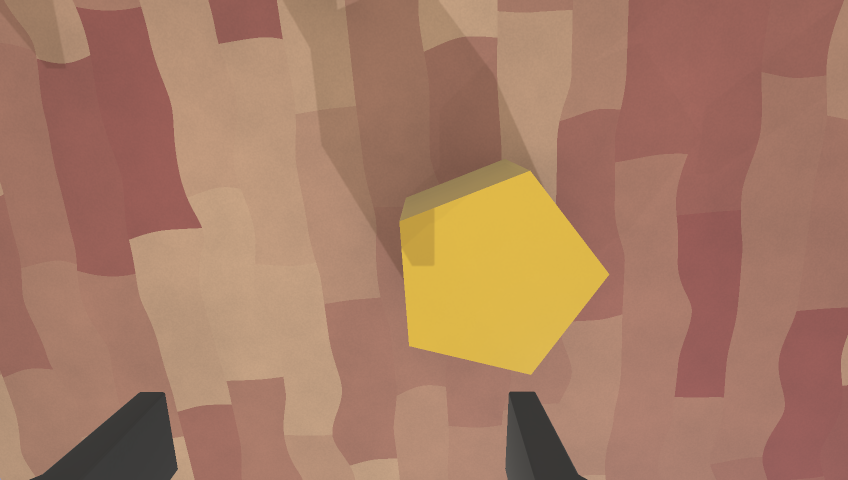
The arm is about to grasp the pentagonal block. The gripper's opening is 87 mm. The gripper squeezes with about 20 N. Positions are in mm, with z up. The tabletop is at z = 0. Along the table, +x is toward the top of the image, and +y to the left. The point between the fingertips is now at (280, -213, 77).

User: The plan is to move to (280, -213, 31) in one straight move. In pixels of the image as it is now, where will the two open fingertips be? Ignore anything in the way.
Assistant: (241, 346) and (484, 346)

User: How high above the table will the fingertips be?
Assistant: 31 mm

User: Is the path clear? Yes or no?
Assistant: No
